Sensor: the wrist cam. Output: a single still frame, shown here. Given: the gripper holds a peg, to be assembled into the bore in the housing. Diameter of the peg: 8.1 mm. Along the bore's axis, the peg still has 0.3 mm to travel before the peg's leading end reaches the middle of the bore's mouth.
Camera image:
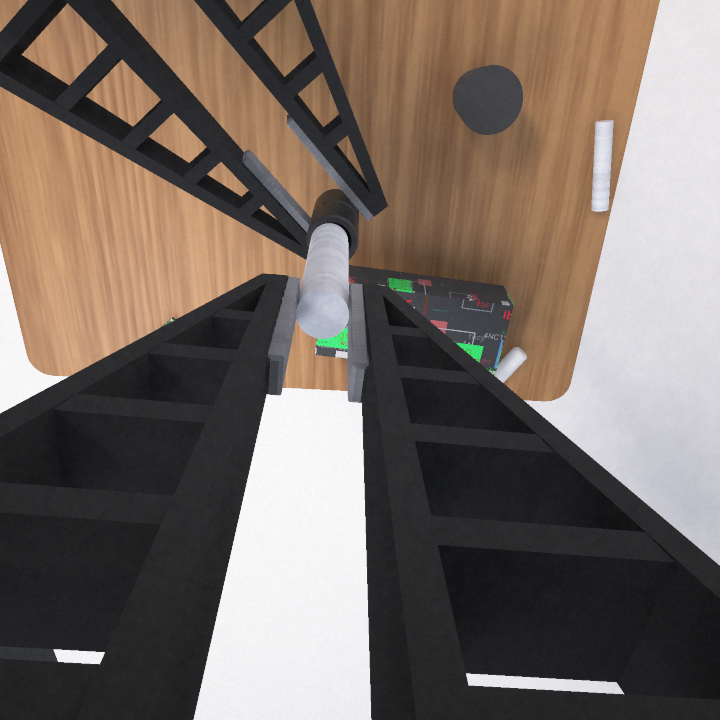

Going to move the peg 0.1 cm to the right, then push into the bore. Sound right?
No. Tilt the peg's rear end 3 degrees away from the viewer, pivoting on its tip. Then make that move, and guide it straight in.
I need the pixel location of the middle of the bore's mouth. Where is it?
(332, 241)
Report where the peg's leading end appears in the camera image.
(329, 241)
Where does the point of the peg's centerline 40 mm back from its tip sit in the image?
(323, 310)
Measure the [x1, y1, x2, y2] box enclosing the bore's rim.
[313, 222, 351, 259]
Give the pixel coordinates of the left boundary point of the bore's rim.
(313, 238)
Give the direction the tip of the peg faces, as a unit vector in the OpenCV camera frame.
[-0.02, -0.44, 0.90]
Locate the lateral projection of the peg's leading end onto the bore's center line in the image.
(332, 241)
